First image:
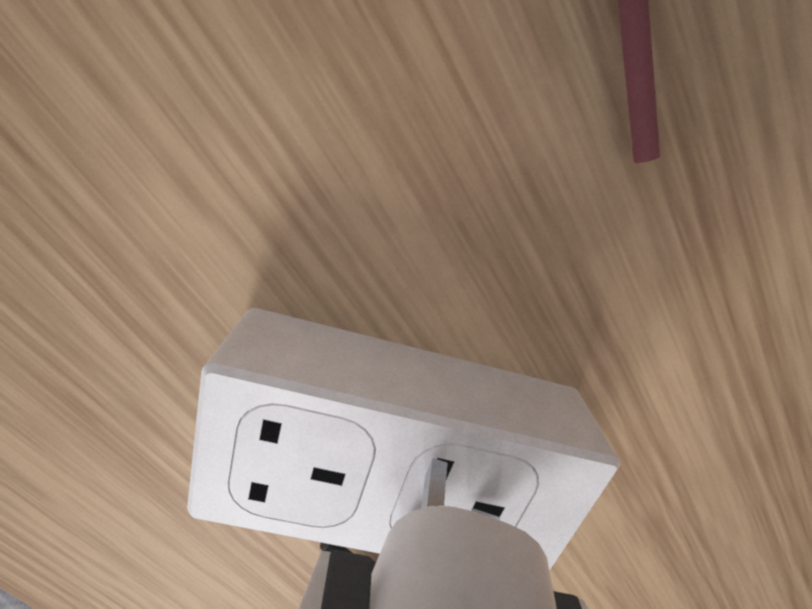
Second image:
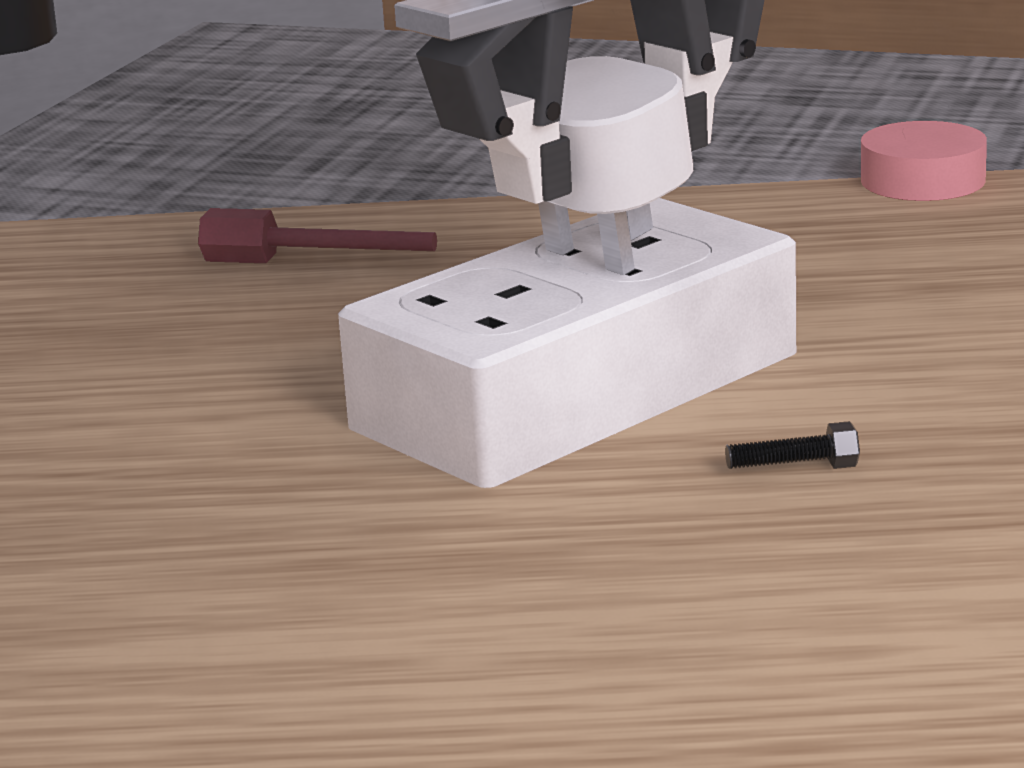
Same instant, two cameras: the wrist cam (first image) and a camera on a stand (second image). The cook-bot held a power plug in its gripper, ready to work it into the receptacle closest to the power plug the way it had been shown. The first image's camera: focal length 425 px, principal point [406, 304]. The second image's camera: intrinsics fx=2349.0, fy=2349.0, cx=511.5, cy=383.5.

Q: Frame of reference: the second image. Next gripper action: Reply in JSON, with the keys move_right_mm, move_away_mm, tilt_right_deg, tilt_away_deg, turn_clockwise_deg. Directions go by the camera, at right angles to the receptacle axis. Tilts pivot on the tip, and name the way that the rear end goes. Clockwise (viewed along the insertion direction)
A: {"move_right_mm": 1.6, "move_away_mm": 1.0, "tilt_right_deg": 6, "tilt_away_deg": 6, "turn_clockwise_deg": 0}
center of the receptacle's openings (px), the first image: [462, 504]
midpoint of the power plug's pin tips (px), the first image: [456, 507]
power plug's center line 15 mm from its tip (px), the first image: [455, 558]
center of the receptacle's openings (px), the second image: [623, 250]
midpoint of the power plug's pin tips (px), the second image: [616, 245]
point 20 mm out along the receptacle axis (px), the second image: [620, 175]
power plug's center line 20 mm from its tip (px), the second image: [605, 174]
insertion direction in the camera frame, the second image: [0.05, 0.92, 0.40]
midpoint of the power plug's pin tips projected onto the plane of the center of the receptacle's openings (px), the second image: [616, 251]
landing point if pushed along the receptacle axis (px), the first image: [456, 502]
